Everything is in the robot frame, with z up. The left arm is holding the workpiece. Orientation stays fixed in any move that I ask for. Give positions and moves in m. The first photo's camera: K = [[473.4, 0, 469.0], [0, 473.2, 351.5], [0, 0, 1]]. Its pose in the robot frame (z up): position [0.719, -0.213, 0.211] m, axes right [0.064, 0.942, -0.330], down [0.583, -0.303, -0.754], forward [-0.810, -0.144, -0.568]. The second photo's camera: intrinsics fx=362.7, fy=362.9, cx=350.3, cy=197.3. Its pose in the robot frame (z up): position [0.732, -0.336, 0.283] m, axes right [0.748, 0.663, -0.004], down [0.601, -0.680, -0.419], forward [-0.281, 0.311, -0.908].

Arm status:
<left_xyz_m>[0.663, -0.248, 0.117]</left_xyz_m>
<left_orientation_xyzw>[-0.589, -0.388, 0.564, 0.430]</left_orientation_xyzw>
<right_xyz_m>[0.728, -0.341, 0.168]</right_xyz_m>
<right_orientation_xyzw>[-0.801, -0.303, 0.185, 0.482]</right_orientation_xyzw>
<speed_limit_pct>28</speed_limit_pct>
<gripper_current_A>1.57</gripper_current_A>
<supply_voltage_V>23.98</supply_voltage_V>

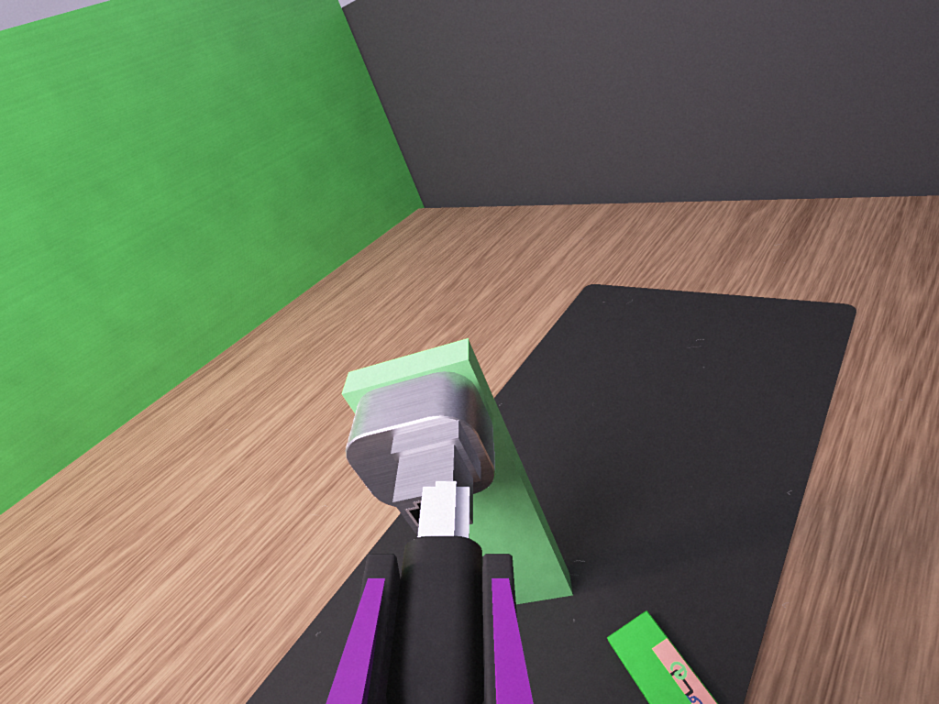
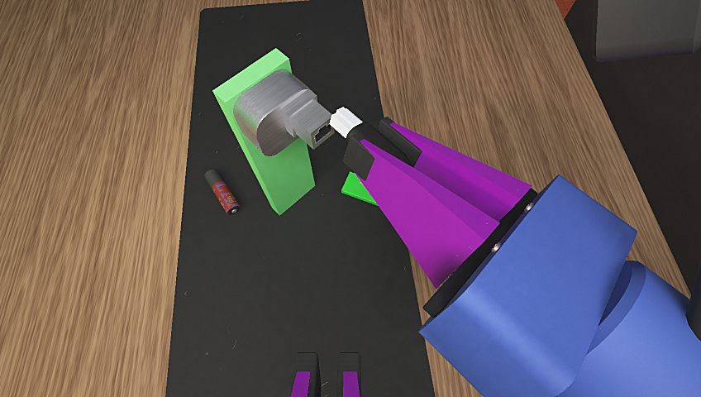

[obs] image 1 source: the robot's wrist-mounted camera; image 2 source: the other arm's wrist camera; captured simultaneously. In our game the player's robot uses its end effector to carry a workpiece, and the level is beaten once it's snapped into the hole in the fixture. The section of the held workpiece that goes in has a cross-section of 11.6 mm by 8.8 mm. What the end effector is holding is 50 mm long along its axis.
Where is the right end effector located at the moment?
[0.728, -0.341, 0.168]

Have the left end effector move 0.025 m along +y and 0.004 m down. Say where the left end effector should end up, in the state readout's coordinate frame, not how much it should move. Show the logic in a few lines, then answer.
Now at [0.663, -0.248, 0.117]
Move by [0.000, 0.025, -0.004]
x: 0.663 + 0.000 = 0.663
y: -0.248 + 0.025 = -0.223
z: 0.117 - 0.004 = 0.113
Answer: [0.663, -0.223, 0.113]

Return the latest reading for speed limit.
28%
